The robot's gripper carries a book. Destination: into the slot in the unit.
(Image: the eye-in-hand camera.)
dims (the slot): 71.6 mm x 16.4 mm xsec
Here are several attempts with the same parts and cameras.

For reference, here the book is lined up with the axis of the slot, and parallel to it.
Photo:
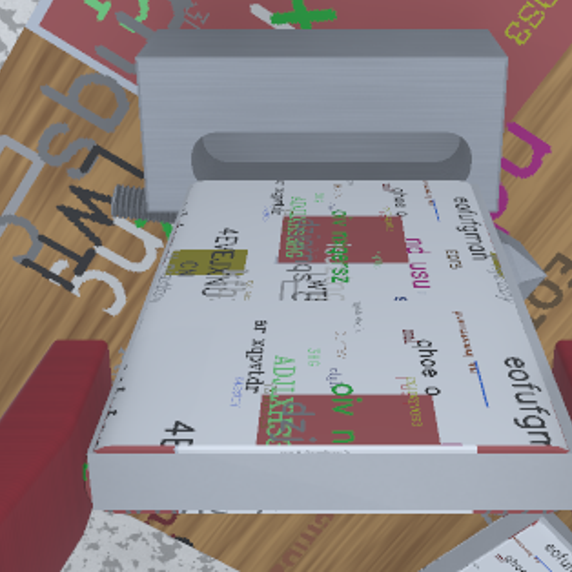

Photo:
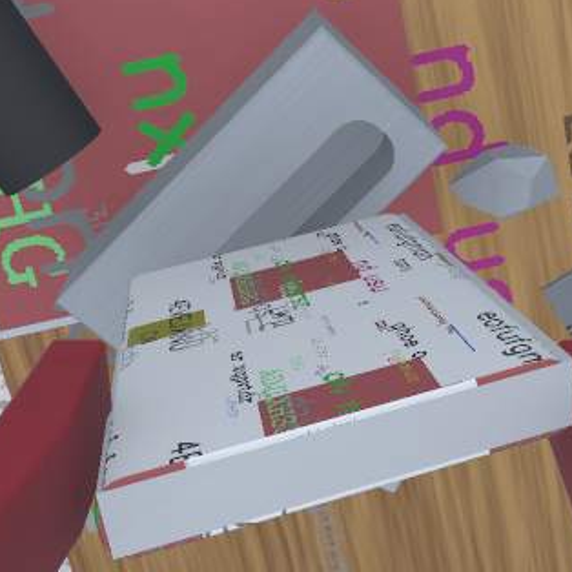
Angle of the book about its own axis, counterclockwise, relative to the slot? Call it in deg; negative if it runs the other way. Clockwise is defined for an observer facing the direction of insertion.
-35
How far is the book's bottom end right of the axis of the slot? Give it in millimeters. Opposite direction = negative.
-1.5
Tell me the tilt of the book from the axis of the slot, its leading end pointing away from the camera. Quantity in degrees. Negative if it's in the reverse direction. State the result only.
+7
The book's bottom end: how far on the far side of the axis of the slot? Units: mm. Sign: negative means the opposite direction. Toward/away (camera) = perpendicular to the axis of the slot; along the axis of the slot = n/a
+4.4
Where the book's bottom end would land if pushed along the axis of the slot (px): (270, 254)

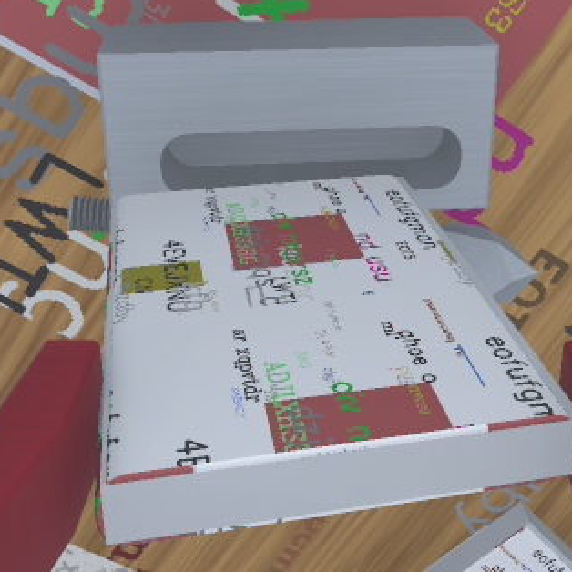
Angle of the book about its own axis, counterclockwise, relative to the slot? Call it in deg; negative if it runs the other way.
0
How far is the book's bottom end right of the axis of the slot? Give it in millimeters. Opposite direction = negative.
-13.3
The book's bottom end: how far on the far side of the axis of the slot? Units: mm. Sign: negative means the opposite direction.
+5.1
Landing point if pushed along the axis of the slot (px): (260, 189)

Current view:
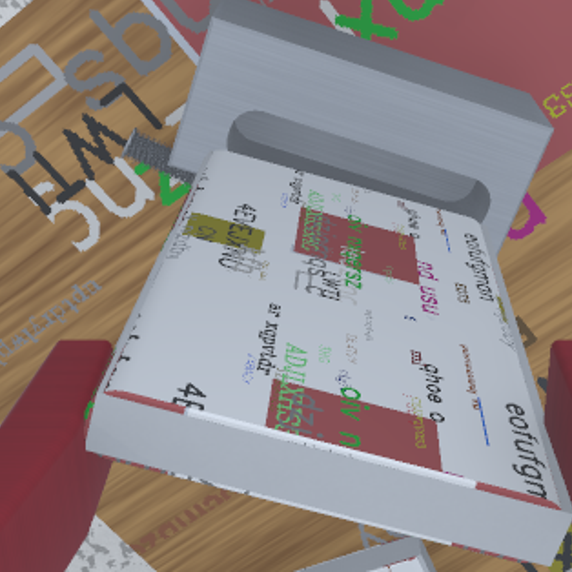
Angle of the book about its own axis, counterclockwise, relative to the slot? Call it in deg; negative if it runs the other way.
+3
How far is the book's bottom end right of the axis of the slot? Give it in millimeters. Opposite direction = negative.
-4.8
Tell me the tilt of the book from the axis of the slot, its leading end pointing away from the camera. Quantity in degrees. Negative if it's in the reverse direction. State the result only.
+1
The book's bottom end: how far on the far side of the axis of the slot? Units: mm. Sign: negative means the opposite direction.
-4.3
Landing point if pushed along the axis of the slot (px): (340, 159)

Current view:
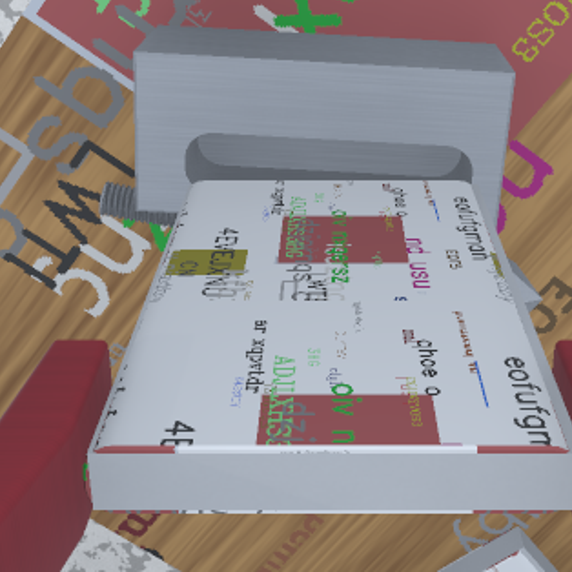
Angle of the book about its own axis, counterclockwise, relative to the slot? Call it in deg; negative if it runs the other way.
+3
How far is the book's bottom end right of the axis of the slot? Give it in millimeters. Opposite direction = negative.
+1.0
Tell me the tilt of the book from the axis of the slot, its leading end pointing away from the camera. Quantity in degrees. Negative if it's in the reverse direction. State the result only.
-1
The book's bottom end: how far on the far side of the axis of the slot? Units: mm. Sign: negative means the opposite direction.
+0.7
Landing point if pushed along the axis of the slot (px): (332, 173)

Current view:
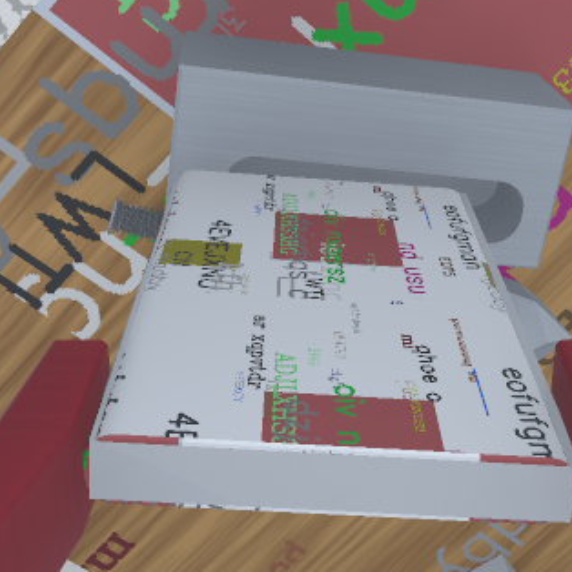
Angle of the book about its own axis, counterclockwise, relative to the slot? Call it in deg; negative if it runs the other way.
+3
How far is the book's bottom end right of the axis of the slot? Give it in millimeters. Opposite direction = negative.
-12.6
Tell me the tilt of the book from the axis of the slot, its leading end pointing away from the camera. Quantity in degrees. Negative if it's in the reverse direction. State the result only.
+1
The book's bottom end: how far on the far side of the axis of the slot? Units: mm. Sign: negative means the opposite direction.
-5.3
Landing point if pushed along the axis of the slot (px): (318, 196)

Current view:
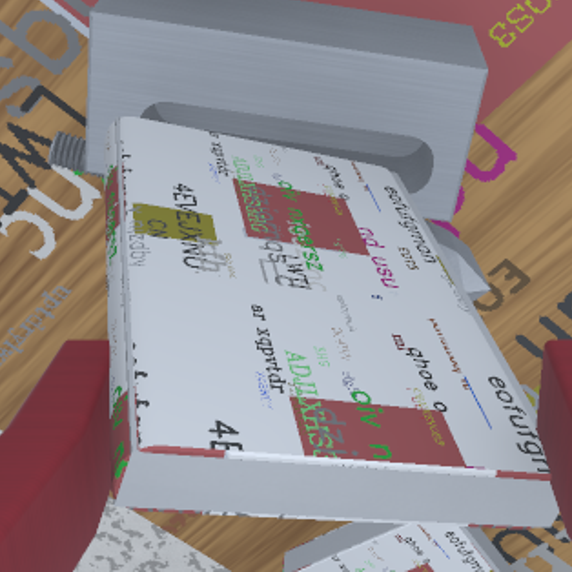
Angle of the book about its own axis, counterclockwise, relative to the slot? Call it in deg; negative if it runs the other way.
-11
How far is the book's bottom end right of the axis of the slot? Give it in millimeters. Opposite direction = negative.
-6.4
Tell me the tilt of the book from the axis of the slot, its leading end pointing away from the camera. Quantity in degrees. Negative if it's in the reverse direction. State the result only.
0
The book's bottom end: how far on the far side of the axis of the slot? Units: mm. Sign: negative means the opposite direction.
-3.5
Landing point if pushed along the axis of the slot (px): (262, 132)

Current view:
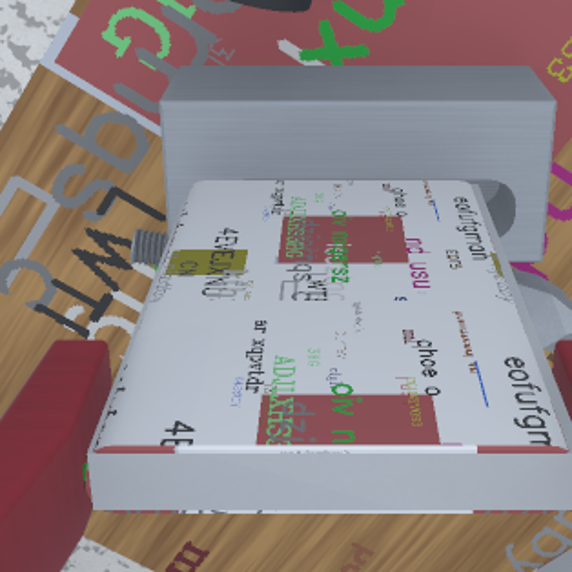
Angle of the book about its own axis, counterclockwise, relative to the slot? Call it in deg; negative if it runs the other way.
0
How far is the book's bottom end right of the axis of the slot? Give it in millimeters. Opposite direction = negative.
-8.2
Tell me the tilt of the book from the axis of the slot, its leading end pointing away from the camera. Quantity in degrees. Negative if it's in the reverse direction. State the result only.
0
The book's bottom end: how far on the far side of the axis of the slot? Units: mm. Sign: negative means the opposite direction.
-6.4
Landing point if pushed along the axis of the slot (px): (331, 187)
